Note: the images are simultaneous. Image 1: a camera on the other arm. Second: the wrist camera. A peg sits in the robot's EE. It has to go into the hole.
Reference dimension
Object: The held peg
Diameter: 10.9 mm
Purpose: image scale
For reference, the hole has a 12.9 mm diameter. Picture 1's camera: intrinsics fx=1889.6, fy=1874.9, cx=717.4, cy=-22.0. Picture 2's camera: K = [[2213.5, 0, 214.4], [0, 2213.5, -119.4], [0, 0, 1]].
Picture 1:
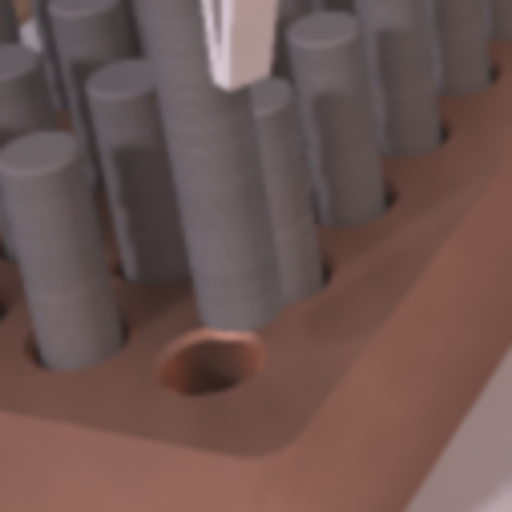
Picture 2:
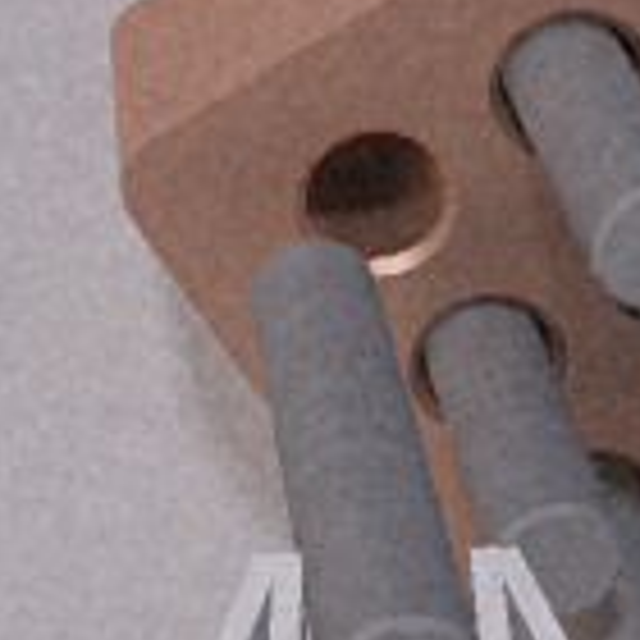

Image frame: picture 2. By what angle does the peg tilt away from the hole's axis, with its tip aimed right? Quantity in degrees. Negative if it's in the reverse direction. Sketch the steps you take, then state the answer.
Tip at [312, 290]
30 mm back along its center line: [360, 495]
If it were straight, that would be at [360, 495]
The difference has a component of 0.0 px left
At about 13.65 px/mm, that's 0.0 / 13.65 = 0.0 mm
Its rear end leans asin(0.0 / 30) = 0° that way
Answer: 0
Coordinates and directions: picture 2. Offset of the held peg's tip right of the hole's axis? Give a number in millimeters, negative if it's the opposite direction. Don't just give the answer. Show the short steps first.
Tip at [312, 290], hole at [377, 201]
Gap along the axis ≈ 10.3 mm
Pushed straight in, it lands at [299, 233]
Its miss has a component of 83.7 px left
Scale that way ≈ 11.07 px/mm
Offset = 83.7 / 11.07 = 7.6 mm
Answer: -7.6
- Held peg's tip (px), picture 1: [243, 311]
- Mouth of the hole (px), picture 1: [209, 359]
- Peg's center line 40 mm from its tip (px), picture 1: [195, 45]
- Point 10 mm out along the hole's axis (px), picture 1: [198, 299]
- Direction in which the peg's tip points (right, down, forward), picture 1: [0.03, 0.89, 0.45]
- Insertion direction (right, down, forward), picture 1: [0.03, 0.89, 0.45]
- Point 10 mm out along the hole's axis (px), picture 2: [394, 255]
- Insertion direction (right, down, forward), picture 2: [-0.07, -0.33, 0.94]
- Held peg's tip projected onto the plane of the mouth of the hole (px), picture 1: [254, 374]
